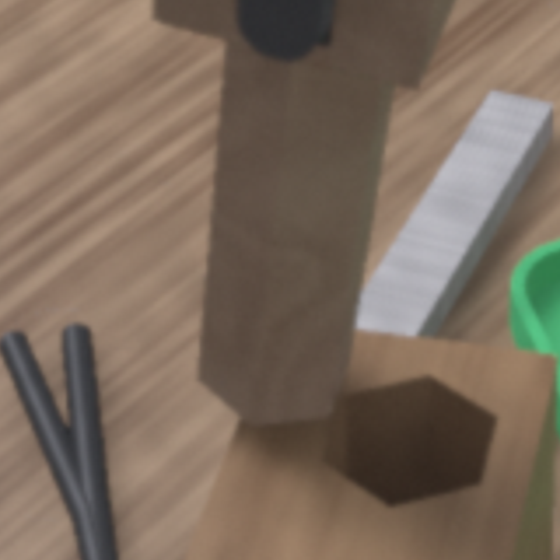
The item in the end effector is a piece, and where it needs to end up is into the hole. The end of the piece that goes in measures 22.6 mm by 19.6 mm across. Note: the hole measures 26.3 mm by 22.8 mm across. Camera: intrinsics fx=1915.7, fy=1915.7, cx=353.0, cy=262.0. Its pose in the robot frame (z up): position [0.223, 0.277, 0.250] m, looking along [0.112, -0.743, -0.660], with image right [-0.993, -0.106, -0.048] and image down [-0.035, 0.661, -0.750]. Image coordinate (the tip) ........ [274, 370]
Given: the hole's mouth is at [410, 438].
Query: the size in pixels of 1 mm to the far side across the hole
5.2
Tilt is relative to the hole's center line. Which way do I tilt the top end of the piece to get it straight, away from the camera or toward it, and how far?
Away from the camera, 3 degrees
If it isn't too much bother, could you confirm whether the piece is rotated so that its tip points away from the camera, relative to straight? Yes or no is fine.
Yes
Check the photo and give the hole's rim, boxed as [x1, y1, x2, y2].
[323, 377, 496, 505]
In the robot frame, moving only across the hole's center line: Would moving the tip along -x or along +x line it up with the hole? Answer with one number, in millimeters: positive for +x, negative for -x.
-20.1
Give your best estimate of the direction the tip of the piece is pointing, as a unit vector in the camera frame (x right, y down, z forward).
[-0.11, 0.72, 0.68]
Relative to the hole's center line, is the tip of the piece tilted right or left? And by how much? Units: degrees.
left, 9°
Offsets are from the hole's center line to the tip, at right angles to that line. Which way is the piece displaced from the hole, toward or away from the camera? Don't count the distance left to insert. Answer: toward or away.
away
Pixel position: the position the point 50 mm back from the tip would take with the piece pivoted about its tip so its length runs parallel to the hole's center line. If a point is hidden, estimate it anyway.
[244, 88]
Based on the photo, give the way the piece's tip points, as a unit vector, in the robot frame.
[0.16, -0.02, -0.99]
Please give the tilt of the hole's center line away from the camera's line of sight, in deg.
43°
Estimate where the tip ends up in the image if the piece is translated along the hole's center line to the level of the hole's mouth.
[276, 394]
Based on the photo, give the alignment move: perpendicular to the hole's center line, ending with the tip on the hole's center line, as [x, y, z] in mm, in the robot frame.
[-20.1, 7.6, 0.0]
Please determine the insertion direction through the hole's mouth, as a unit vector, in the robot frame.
[0.00, 0.00, -1.00]
